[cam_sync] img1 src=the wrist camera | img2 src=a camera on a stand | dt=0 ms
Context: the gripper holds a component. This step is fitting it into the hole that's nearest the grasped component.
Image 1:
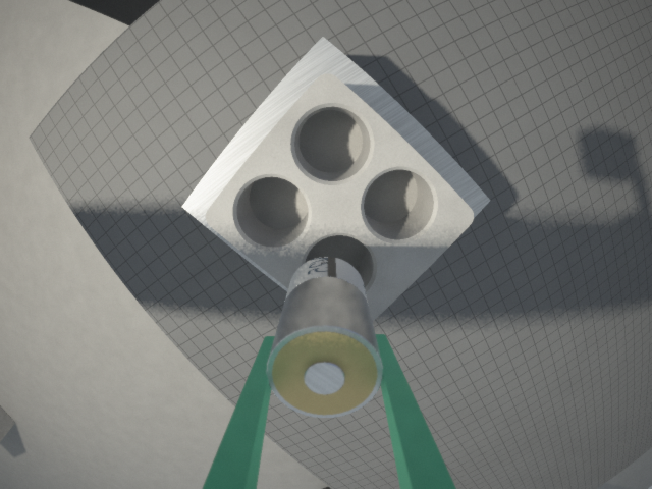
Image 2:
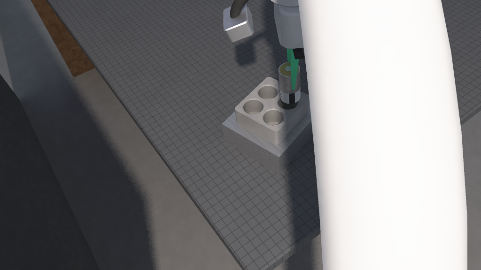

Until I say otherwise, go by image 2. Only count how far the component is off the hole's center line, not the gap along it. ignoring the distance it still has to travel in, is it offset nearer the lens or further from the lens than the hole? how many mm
nearer the lens, 5.7 mm
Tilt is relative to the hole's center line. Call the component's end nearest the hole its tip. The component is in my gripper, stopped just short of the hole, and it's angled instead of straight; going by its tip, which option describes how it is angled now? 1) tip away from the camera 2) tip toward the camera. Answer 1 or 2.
1
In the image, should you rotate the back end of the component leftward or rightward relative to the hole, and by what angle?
Rightward, 3.3°
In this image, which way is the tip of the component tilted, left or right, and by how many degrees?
Right, 3.3 degrees
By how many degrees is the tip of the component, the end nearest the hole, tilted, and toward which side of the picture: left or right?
3.3° to the right
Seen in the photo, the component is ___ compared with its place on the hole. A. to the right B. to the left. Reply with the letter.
A
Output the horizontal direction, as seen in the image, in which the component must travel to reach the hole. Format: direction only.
left
